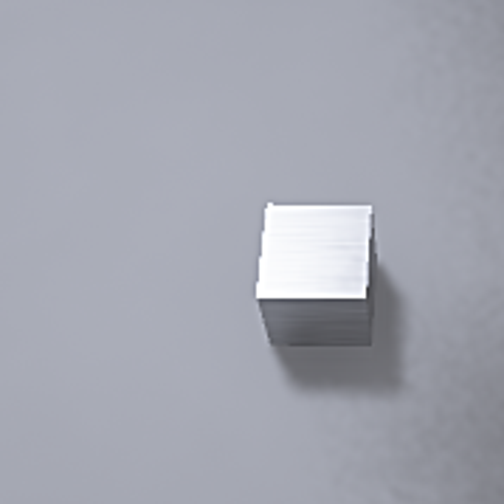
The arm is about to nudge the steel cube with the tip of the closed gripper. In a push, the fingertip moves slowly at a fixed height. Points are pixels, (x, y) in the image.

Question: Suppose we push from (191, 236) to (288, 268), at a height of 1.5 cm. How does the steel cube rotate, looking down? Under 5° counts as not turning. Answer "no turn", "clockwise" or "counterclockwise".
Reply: no turn
